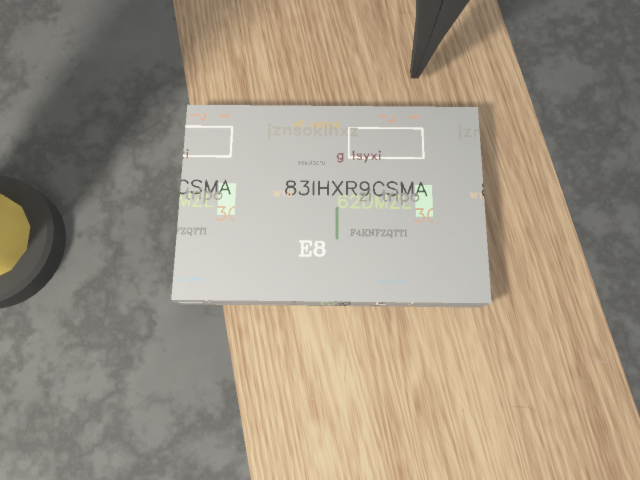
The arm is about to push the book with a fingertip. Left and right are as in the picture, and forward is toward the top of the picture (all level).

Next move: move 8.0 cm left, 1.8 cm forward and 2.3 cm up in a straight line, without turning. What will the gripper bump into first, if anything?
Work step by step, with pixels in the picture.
Path of the gripper's tip: (414, 75) to (302, 33)
Height above the table: 1.5 cm to 3.8 cm
Nothing is in the way.
Answer: Nothing
